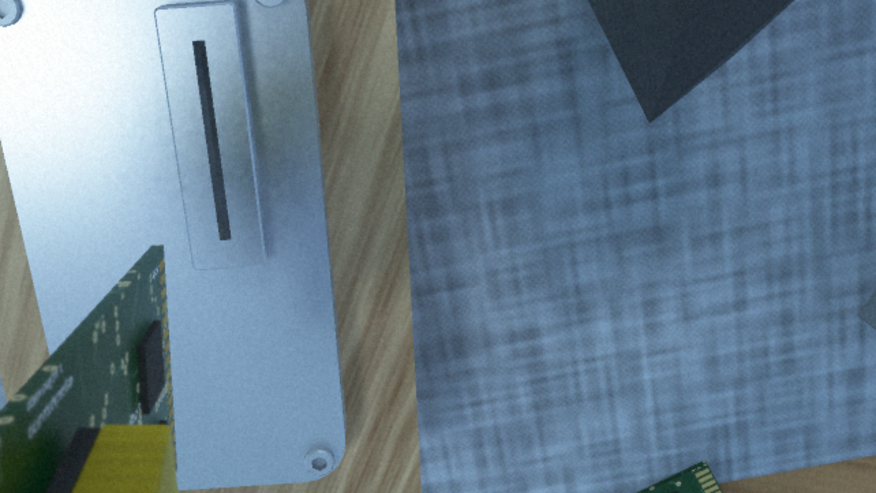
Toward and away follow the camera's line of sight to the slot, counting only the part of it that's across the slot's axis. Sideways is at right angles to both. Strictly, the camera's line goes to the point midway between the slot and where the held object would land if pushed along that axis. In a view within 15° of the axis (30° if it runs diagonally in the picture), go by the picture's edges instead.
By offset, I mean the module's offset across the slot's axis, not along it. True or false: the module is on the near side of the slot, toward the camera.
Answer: False
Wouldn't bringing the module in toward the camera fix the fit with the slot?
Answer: Yes
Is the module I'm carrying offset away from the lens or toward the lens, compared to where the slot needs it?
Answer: It's offset away from the lens.
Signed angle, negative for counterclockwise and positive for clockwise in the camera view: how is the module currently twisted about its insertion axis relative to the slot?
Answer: 3.8°
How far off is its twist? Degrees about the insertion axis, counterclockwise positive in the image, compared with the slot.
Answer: -3.8
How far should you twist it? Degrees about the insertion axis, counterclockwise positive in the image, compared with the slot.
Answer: +3.8
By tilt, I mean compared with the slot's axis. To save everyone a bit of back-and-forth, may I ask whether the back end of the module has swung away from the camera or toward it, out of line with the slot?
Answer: Toward
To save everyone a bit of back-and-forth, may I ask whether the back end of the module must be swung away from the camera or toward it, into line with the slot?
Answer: Away
